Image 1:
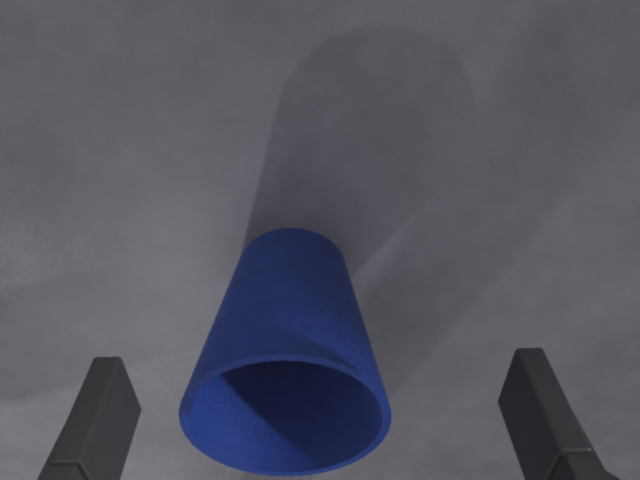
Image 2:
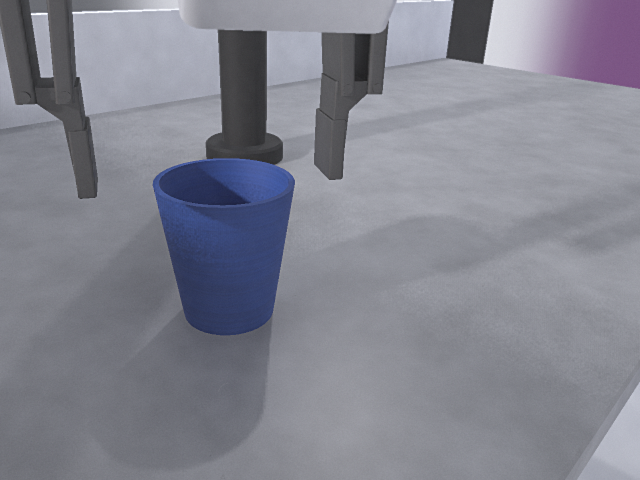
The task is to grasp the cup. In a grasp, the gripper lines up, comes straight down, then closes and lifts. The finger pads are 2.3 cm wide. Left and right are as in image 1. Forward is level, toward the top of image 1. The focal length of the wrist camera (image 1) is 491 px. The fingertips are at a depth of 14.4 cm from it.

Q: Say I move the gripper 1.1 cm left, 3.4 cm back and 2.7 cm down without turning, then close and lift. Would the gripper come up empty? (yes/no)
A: no
